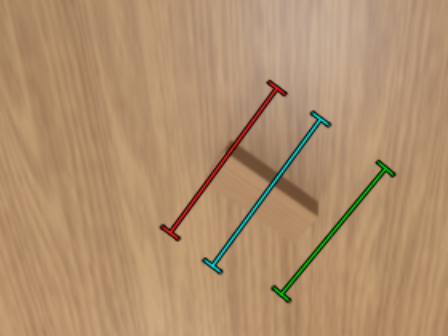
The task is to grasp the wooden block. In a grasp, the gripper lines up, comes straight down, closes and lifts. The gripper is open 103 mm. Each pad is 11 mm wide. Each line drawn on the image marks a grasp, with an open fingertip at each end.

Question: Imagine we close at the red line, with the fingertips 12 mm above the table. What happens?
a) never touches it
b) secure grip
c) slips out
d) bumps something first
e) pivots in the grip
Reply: b
